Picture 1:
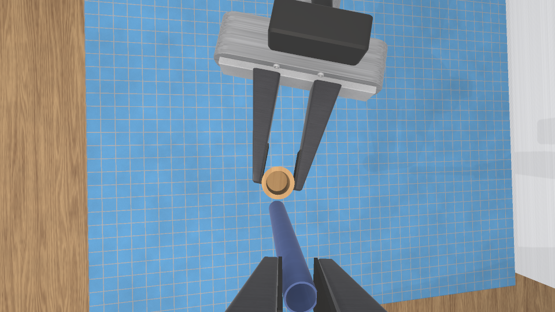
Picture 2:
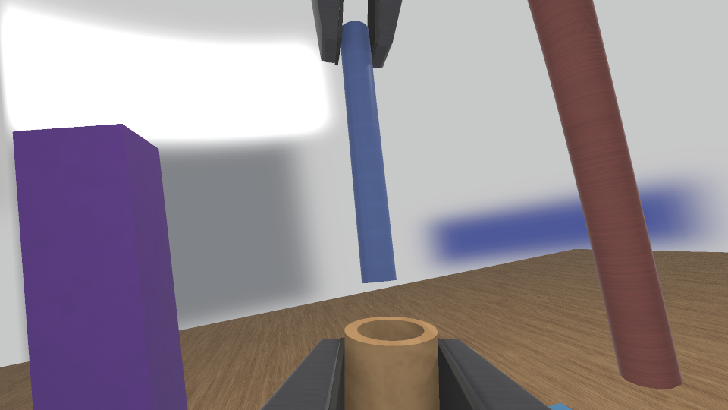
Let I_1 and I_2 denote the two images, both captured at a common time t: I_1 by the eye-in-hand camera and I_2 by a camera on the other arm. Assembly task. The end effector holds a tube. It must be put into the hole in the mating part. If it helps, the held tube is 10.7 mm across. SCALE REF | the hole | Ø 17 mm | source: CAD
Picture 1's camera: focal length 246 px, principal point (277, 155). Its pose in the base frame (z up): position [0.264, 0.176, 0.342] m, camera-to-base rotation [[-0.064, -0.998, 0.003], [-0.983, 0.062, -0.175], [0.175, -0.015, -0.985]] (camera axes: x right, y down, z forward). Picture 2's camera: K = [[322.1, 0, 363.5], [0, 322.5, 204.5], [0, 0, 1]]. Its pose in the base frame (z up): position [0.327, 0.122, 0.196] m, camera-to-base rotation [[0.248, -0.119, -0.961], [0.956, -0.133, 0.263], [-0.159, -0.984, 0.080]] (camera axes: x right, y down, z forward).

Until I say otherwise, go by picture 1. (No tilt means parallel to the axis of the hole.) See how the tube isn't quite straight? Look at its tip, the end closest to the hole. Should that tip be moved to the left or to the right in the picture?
Right

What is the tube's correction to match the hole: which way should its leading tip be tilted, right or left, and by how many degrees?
Right, 3.4 degrees

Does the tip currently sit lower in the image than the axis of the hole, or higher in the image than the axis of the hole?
Lower

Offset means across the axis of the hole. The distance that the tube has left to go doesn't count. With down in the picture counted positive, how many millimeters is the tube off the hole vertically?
16.6 mm

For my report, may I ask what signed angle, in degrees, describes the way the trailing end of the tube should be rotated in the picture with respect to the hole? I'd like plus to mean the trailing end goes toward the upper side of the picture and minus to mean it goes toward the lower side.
+8.8°

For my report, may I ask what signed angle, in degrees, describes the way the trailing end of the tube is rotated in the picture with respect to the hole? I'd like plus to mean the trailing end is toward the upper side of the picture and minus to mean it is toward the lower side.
-8.8°
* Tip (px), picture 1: (276, 208)
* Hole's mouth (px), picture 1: (278, 182)
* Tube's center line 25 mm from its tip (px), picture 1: (280, 222)
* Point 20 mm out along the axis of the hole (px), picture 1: (279, 184)
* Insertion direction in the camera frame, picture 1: [-0.03, 0.05, 1.00]
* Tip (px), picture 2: (379, 281)
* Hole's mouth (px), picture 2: (390, 329)
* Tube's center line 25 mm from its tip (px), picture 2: (371, 202)
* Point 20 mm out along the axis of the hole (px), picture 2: (389, 249)
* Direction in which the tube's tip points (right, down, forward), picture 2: [0.09, 0.97, -0.21]
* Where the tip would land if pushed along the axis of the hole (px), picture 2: (379, 312)
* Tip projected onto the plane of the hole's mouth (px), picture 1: (276, 206)

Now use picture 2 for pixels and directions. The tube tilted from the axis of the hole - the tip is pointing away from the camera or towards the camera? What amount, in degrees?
7.7° towards

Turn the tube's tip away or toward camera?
away
